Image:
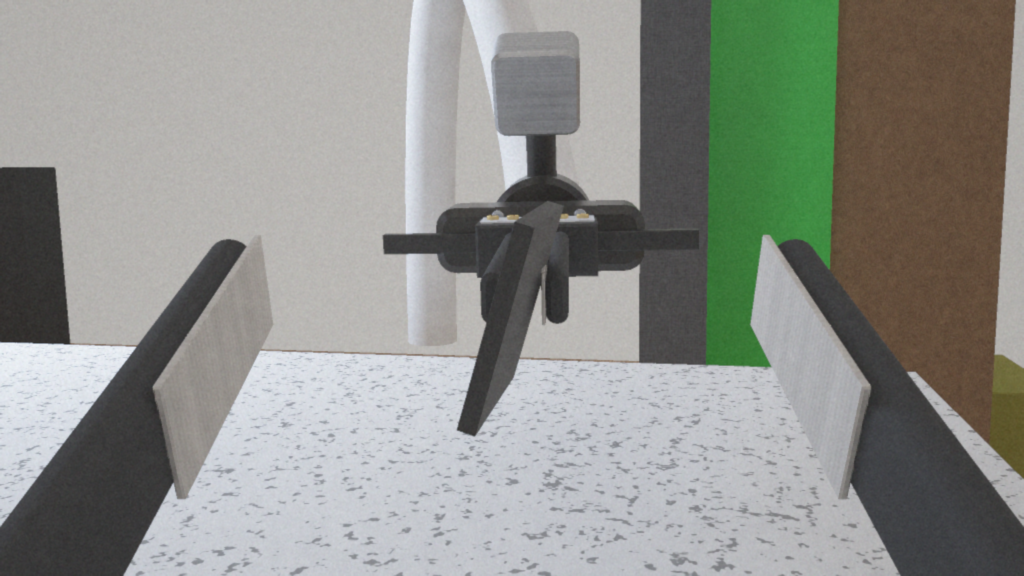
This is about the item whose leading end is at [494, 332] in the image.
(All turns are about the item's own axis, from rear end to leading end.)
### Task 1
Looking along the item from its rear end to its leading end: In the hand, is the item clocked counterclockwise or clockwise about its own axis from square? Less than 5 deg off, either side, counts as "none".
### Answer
Counterclockwise
